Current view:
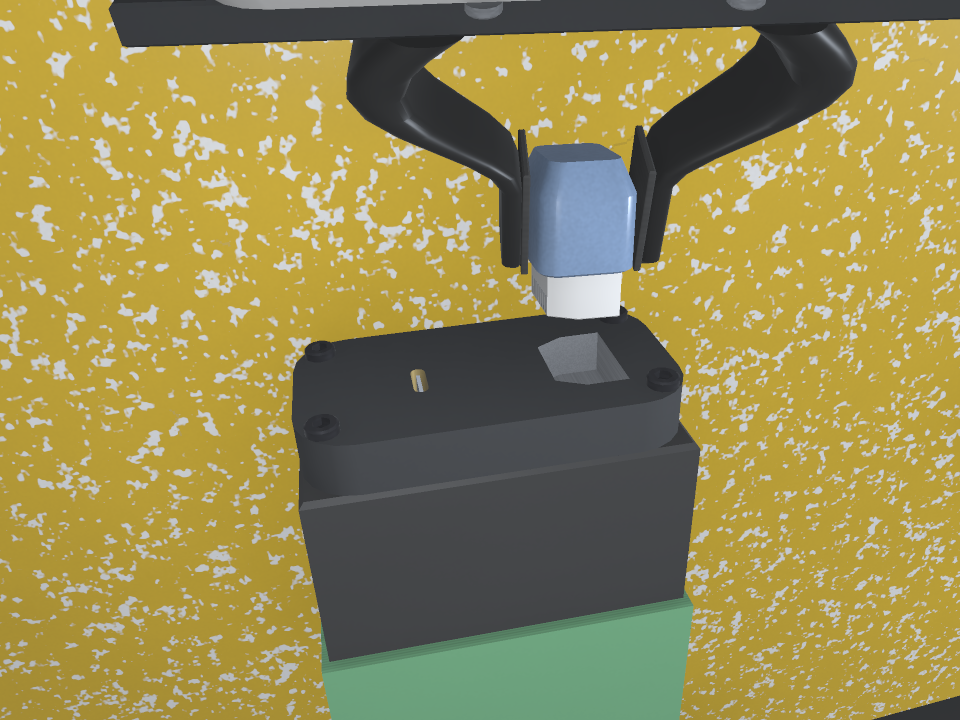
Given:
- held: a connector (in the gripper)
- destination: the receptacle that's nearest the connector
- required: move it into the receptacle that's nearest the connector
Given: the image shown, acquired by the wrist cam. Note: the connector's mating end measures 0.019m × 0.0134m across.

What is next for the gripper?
Tilt the connector's back end 5 deg toward the viewer, pivoting on its tip. Move the connector 1.8 mm to the right and 5.3 mm toward the viewer. Then push it straight in.
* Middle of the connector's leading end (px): [571, 301]
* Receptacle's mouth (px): [579, 358]
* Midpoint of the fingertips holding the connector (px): [576, 248]
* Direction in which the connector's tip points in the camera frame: [0.02, 0.90, 0.43]
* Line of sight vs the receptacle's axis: 60 deg
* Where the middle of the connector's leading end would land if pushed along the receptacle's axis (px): [570, 345]
